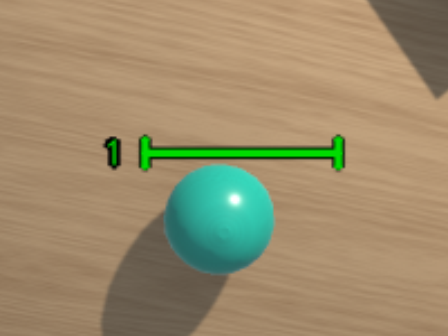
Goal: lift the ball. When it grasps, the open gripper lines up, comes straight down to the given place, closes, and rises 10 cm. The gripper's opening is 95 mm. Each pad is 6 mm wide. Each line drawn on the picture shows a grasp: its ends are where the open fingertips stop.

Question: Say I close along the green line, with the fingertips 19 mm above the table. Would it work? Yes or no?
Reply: No
